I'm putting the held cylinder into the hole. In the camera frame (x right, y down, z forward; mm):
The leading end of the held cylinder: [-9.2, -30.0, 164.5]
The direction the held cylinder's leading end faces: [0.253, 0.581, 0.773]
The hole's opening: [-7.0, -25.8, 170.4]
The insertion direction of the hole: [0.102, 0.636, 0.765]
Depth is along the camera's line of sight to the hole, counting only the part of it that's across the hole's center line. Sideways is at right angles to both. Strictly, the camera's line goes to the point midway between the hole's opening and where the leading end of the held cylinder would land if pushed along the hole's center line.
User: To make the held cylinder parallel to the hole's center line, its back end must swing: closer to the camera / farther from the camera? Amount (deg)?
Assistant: farther, 1°
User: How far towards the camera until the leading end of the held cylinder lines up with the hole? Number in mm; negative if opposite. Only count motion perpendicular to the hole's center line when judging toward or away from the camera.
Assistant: -0.2
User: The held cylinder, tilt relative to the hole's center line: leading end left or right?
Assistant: right
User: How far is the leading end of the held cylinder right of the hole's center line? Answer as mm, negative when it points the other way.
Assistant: -1.5
